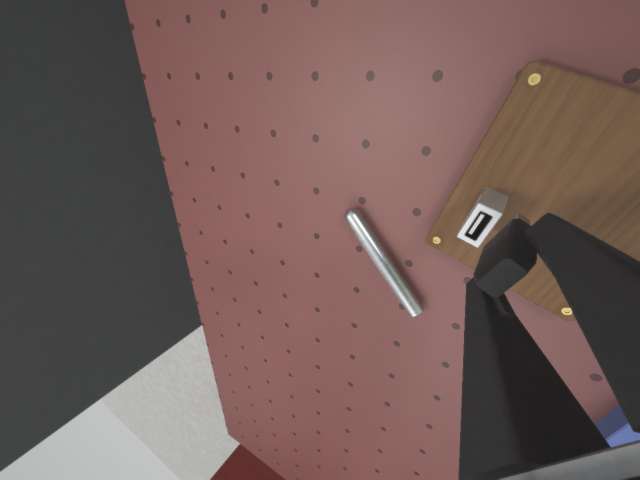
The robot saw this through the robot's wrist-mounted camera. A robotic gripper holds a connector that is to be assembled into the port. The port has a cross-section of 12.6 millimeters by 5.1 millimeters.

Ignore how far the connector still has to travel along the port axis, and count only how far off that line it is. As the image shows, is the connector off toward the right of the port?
Yes
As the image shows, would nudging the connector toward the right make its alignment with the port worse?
Yes
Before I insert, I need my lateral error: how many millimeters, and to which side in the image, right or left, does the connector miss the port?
11 mm, right
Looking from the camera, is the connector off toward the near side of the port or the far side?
Near side
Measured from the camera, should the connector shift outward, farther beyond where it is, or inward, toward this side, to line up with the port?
Outward
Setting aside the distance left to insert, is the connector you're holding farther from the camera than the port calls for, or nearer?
Nearer
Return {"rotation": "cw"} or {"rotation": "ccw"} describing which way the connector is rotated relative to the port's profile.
{"rotation": "cw"}
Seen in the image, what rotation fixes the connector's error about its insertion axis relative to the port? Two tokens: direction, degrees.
anticlockwise 9
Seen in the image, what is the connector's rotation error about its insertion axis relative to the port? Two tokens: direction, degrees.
clockwise 9
